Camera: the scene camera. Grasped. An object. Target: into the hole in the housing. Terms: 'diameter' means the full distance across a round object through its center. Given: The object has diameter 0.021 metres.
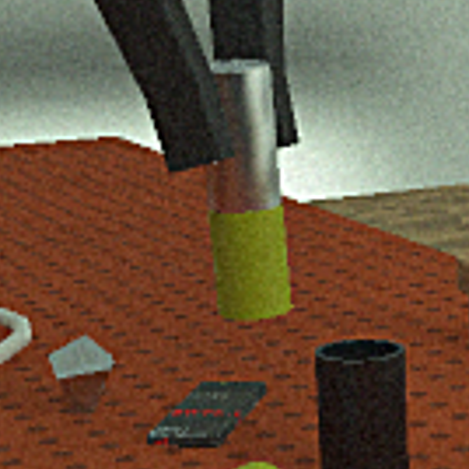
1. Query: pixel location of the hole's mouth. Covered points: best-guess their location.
(359, 349)
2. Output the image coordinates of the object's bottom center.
(255, 310)
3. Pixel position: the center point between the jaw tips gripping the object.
(235, 158)
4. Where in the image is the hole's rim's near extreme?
(361, 359)
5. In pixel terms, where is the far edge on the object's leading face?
(255, 300)
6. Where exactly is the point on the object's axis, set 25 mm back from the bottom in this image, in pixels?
(246, 225)
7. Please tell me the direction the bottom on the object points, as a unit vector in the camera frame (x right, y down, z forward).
[0.05, 0.94, 0.35]
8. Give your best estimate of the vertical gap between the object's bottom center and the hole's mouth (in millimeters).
6.9 mm
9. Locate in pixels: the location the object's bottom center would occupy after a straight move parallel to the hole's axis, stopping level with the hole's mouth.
(256, 333)
